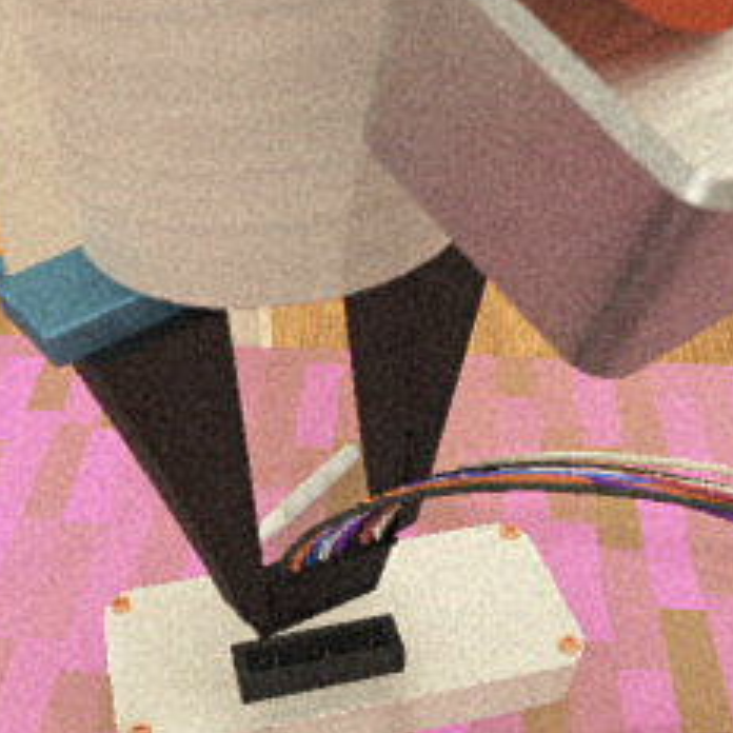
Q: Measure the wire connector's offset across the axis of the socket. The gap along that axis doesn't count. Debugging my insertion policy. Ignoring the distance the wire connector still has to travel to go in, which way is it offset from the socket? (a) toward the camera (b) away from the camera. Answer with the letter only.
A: b
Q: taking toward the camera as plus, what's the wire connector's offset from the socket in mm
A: -6 mm
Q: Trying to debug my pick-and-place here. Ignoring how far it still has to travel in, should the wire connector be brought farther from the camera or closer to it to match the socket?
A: Closer
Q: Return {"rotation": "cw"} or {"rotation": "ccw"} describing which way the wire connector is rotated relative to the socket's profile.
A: {"rotation": "ccw"}
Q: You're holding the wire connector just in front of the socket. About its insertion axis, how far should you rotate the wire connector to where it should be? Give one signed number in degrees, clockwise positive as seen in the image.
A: +22°
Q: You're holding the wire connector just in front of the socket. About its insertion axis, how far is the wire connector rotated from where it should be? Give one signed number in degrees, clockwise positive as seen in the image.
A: -22°
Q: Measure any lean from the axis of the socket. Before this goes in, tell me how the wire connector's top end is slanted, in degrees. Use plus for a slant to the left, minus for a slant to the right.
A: -12°
